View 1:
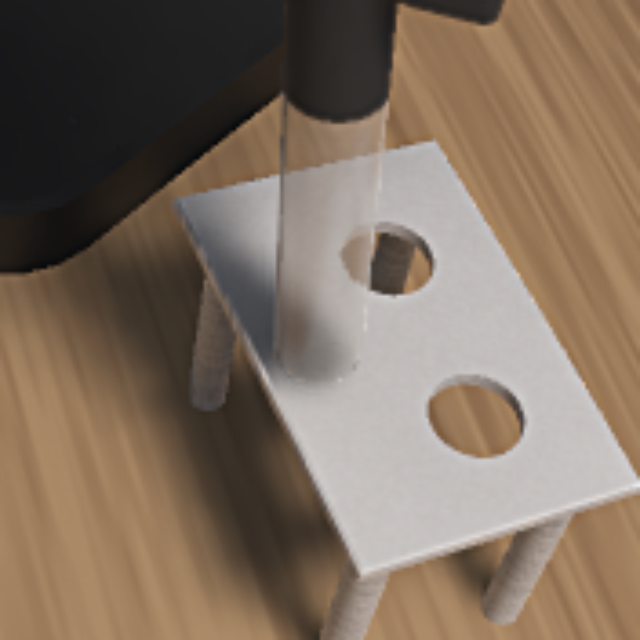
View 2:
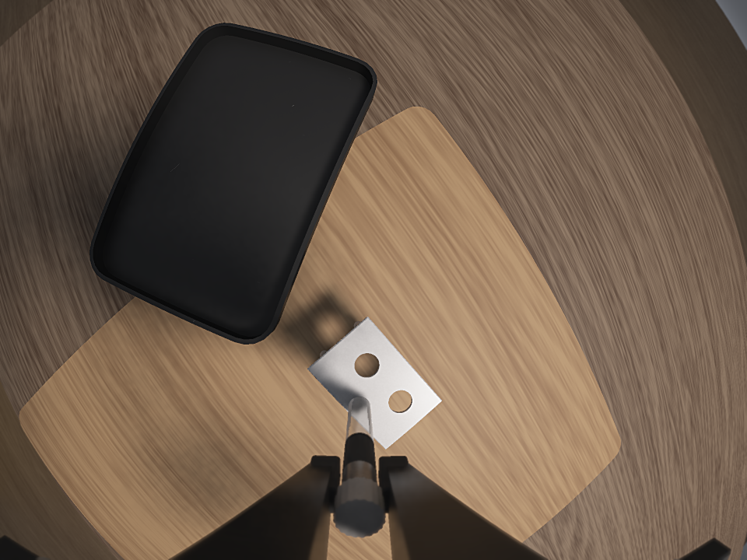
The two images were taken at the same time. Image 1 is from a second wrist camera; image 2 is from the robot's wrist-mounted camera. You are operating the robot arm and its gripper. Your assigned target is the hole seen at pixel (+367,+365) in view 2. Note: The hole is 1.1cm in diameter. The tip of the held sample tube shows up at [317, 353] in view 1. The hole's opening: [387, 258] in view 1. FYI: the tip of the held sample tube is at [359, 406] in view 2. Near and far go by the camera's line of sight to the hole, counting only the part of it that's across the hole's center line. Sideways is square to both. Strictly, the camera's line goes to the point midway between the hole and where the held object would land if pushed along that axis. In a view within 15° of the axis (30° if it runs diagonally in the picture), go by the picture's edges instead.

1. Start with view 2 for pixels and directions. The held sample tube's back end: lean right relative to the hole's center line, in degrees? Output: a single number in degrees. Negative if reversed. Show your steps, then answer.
Tip at [359, 406]
50 mm back along its center line: [359, 459]
If it were straight, that would be at [376, 457]
The difference has a component of 16.3 px left
At about 3.27 px/mm, that's 16.3 / 3.27 = 5.0 mm
Its back end leans asin(5.0 / 50) = 6° that way, so its tip points right
=> -6
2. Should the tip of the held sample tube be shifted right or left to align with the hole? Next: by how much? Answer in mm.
Right, 9.8 mm
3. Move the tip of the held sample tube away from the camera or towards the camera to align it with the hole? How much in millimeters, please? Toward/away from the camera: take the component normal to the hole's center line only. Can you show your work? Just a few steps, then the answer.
View 2: tip at [359, 406], hole at [367, 365]
View 1: tip at [317, 353], hole at [387, 258]
Let g be the gap along the axis, d the offset away from view 2's camera, and s the offset to the right in view 2
s ≈ -9.8 mm
In view 2 it looks 14.1 mm out along the axis: 0.25 g + 0.96 d + 0.12 s = 14.1
In view 1 it looks -12.1 mm out along the axis: 0.66 g - 0.72 d + 0.23 s = -12.1
Solving: g = 1.9 mm, d = 15.4 mm
=> Towards, 15.4 mm
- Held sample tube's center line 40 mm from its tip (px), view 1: [335, 84]
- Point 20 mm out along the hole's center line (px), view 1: [420, 140]
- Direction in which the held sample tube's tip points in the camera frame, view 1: [0.03, 0.48, 0.88]
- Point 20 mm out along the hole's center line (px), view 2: [373, 376]
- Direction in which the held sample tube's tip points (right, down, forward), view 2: [-0.02, 0.01, 1.00]
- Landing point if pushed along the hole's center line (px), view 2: [359, 404]
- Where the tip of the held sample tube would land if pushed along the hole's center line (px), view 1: [314, 363]
